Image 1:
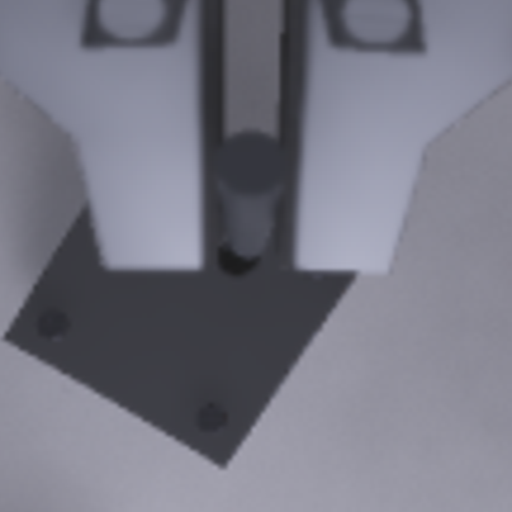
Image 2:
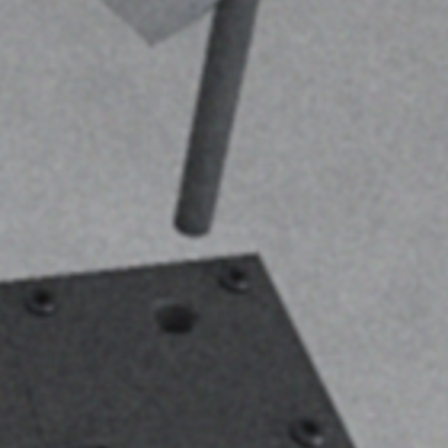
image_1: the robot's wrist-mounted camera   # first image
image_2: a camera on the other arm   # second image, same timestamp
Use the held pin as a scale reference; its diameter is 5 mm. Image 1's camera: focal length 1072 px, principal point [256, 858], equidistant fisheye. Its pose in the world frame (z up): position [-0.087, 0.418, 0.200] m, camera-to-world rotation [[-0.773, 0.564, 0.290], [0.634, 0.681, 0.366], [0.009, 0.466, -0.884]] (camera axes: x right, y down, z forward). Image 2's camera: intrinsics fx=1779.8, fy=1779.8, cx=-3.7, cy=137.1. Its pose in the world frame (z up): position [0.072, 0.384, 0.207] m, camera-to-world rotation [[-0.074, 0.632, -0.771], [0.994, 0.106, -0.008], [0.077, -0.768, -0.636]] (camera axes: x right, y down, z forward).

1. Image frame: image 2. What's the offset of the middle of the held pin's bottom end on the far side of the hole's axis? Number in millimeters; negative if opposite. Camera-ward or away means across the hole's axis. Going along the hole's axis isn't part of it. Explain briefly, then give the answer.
Bottom at [192, 224], hole at [174, 316]
Gap along the axis ≈ 14.6 mm
Pushed straight in, it lands at [175, 306]
Its miss has a component of 9.7 px further from the camera
Scale that way ≈ 5.35 px/mm
Offset = 9.7 / 5.35 = 1.8 mm
Answer: +1.8
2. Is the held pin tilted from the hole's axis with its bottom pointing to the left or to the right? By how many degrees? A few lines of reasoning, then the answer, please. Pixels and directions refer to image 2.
Bottom at [192, 224]
30 mm back along its center line: [230, 33]
If it were straight, that would be at [230, 32]
The difference has a component of 0.9 px to the right
At about 8.75 px/mm, that's 0.9 / 8.75 = 0.1 mm
Its top leans asin(0.1 / 30) = 0° that way
Answer: 0°
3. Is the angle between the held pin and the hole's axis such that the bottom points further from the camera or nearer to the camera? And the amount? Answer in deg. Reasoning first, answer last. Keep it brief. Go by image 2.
If it were straight, the held pin would be seen about 49° from end-on
It's seen about 49° from end-on
Its top leans 49 - 49 = 0°
Answer: 0°
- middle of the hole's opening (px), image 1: [237, 255]
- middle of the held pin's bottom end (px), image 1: [248, 238]
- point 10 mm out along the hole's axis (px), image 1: [236, 249]
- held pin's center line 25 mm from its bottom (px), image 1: [248, 218]
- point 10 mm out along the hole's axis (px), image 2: [185, 261]
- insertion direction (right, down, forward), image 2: [-0.08, 0.77, 0.64]
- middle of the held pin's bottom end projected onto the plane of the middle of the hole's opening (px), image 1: [248, 248]
